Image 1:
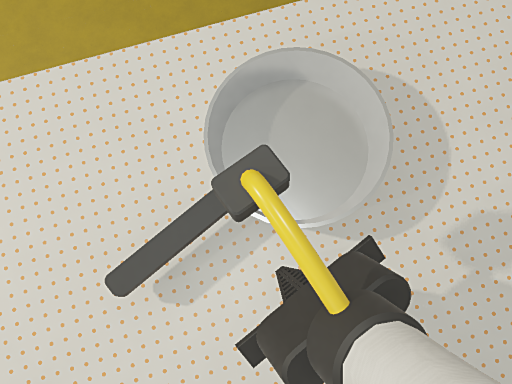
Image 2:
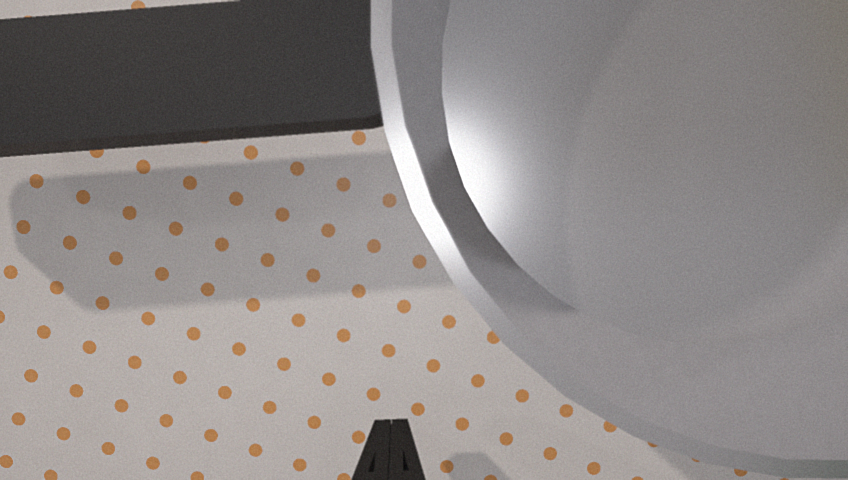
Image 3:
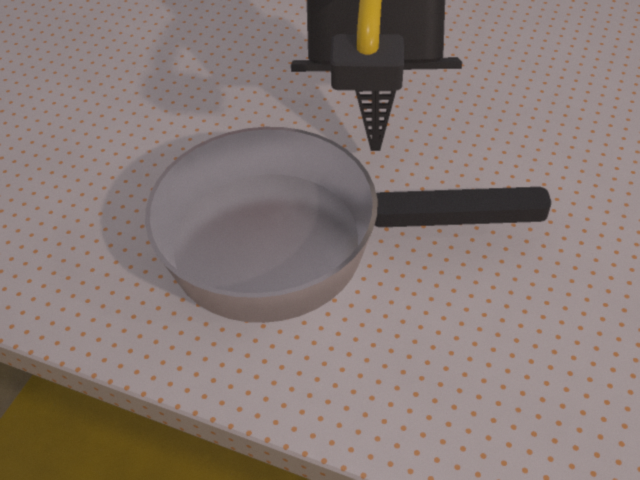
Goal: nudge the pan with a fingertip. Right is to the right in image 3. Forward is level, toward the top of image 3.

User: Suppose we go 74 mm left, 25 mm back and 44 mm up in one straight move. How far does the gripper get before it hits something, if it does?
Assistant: About 43 mm
